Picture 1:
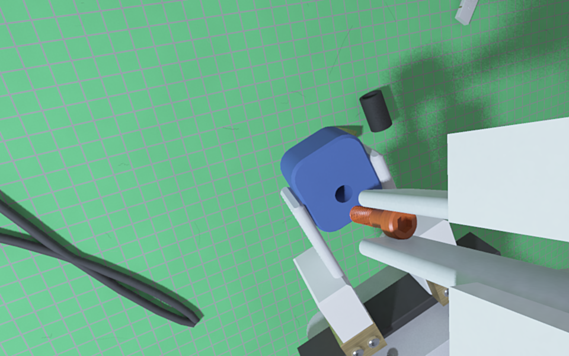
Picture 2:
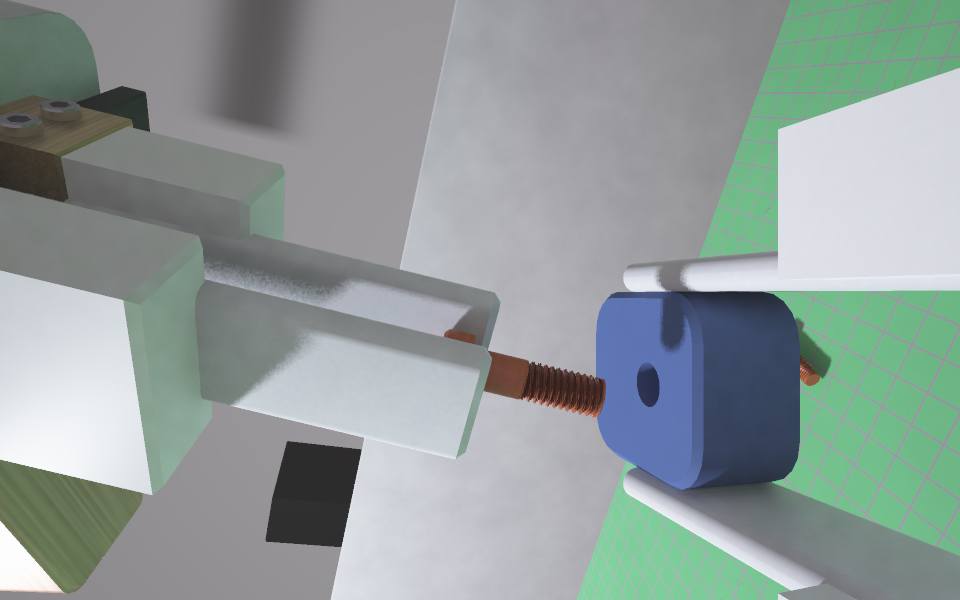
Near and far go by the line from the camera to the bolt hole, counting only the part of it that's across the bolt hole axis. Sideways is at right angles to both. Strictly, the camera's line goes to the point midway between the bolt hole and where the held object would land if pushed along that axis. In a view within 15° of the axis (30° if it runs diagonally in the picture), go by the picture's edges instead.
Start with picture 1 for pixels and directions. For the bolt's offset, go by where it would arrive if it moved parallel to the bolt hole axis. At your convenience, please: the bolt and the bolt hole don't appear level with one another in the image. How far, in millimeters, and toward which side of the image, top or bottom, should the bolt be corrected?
Toward the top, 2.1 mm

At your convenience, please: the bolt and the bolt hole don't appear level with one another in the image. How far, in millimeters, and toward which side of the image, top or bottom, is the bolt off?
Toward the bottom, 2.1 mm

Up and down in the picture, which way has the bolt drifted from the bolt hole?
Down

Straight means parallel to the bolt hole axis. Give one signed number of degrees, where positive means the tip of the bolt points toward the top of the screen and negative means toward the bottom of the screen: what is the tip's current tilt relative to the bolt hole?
-17

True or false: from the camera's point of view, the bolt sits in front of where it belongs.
False

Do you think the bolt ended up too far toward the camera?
No

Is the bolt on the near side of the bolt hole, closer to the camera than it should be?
No
